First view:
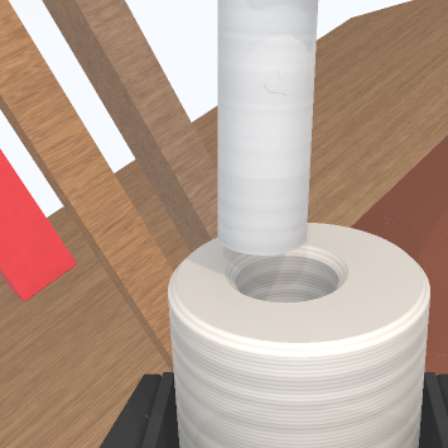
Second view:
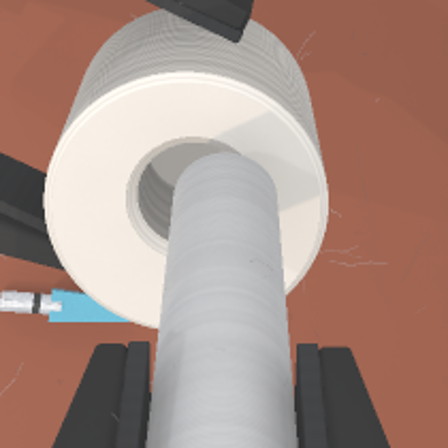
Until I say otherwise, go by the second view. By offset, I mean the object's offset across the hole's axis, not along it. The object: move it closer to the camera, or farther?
Farther
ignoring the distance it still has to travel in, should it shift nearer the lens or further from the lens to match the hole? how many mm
further from the lens, 2.8 mm
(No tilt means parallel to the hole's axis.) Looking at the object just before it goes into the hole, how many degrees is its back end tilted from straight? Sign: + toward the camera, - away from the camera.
-3°
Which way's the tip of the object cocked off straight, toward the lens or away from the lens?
Toward
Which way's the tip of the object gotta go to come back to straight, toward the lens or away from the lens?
Away
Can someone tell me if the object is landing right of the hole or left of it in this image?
It's landing right of it.
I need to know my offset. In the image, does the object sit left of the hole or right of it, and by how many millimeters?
Right of it, 4.7 mm
